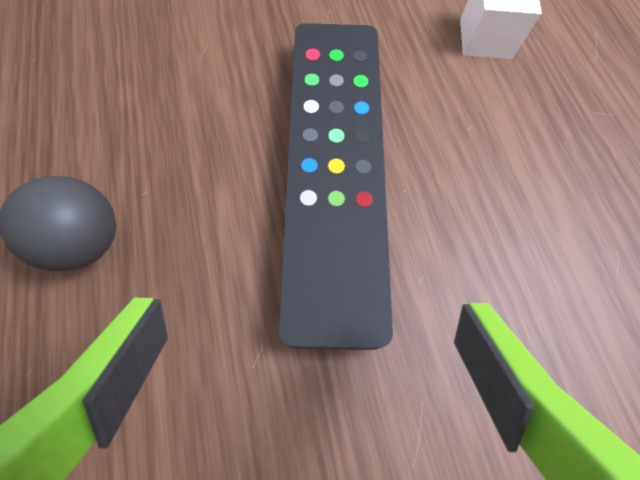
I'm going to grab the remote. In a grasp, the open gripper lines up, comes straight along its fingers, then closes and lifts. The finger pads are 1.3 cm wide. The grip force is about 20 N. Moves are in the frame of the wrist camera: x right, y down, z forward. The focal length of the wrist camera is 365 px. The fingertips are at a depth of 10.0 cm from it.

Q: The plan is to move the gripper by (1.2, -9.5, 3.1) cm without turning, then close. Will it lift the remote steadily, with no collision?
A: No.

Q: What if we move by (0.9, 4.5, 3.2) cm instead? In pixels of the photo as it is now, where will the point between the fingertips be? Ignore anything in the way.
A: (338, 424)
